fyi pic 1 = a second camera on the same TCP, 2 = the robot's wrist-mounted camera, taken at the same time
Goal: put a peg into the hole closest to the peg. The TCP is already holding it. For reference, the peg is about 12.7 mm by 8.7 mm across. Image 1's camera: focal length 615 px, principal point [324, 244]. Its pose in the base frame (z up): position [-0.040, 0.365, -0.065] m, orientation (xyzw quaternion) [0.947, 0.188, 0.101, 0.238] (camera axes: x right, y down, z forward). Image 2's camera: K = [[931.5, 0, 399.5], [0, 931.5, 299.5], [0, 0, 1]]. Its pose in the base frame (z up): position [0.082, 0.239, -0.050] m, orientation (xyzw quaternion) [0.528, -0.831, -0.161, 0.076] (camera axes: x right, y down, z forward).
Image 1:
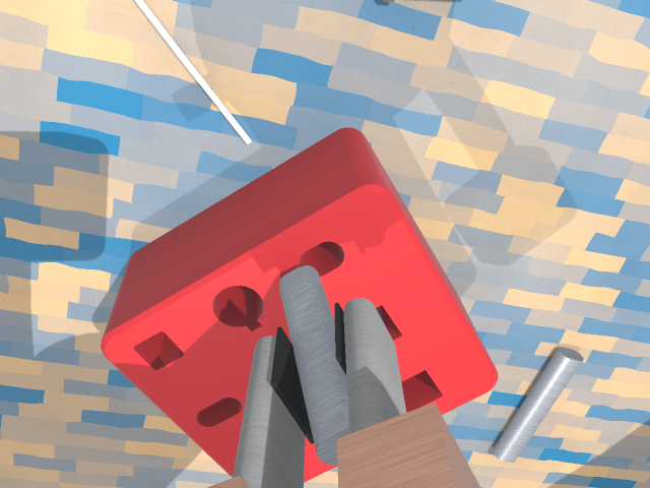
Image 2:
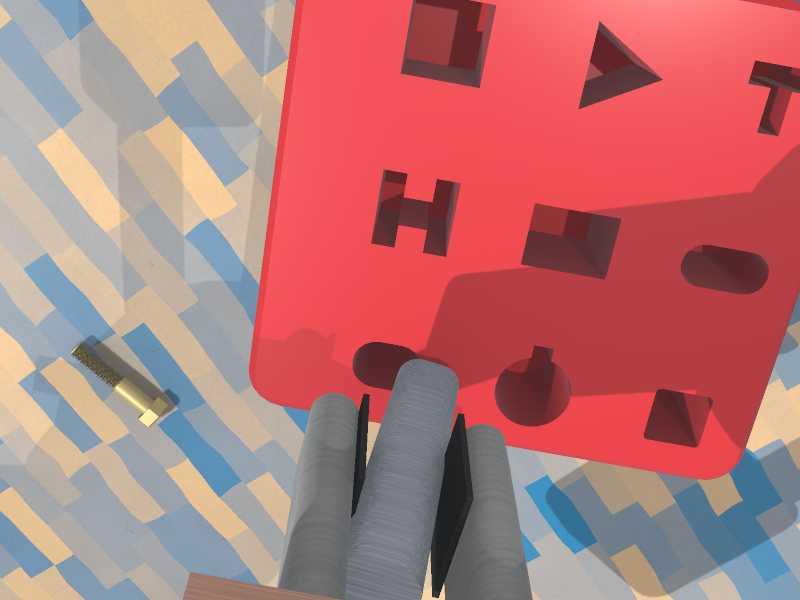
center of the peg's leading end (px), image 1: [299, 281]
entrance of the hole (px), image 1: [321, 259]
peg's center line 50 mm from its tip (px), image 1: [329, 388]
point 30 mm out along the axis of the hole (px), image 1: [332, 317]
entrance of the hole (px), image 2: [386, 366]
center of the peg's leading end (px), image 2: [428, 381]
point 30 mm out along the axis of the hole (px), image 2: [377, 436]
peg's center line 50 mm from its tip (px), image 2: [394, 515]
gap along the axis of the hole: 0.0042 m
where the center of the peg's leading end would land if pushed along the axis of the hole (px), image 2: [428, 372]
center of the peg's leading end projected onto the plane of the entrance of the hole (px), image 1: [298, 274]
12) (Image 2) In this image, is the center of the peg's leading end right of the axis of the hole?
yes
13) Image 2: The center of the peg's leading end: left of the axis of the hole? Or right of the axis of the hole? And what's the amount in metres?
right, 0.0087 m
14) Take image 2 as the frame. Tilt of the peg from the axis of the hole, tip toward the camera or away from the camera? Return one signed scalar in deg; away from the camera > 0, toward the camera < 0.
+1
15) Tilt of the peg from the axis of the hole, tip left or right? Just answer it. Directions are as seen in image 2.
right
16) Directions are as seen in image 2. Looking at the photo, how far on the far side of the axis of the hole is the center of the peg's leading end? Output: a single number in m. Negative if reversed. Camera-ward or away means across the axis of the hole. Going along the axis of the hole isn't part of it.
+0.0005
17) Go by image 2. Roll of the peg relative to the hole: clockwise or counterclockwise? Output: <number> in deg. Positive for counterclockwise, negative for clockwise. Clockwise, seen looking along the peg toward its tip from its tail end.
-4
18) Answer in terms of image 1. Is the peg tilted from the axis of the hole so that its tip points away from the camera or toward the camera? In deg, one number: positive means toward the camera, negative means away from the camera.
-2
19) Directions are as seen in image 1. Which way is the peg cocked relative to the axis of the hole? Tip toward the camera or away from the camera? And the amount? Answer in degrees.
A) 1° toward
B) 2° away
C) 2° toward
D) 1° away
B
